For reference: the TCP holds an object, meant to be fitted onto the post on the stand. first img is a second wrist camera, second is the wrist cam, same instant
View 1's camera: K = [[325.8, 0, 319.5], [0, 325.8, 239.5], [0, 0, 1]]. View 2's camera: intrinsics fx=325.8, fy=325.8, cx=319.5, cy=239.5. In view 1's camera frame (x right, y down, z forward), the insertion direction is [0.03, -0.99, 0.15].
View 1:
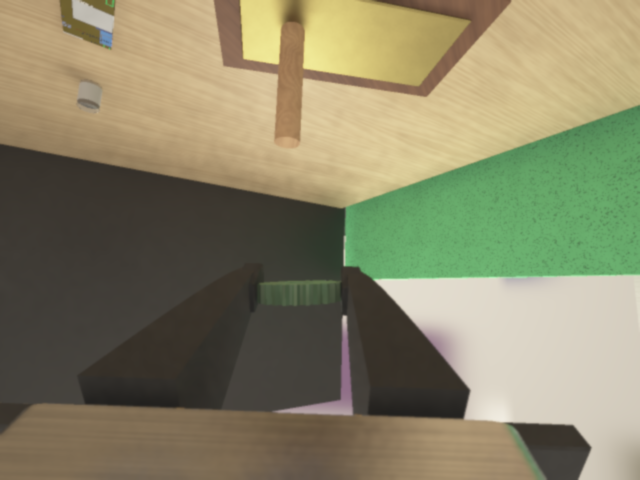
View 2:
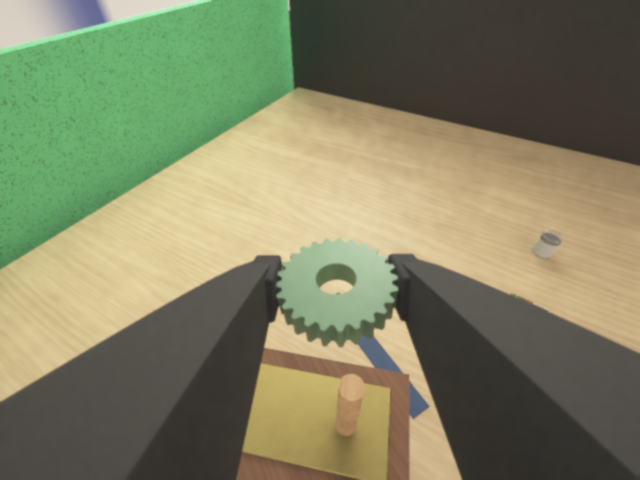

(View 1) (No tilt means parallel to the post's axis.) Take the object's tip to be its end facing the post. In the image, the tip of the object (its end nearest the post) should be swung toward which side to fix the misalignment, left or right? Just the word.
right

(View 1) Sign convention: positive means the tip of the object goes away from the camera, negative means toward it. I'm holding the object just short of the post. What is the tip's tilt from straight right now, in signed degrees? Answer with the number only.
-3.7

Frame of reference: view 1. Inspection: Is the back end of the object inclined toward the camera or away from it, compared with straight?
The back end is inclined 3.7° away from the camera.

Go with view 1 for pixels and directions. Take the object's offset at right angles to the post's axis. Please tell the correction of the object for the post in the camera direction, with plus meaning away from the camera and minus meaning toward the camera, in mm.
-5.0 mm

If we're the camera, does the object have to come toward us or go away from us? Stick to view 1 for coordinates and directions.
toward us
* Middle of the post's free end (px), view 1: [287, 142]
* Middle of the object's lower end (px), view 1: [299, 282]
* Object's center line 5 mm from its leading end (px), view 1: [299, 294]
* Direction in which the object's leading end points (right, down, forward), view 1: [-0.02, -1.00, 0.08]
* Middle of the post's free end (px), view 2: [351, 387]
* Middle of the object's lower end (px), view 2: [336, 294]
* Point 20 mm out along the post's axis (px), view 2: [354, 367]
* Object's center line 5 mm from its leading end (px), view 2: [336, 284]
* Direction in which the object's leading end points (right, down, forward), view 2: [0.06, 0.74, 0.66]
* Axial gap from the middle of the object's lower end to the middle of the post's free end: 60.3 mm
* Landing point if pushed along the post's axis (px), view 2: [333, 373]
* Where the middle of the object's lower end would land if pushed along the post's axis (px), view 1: [305, 149]
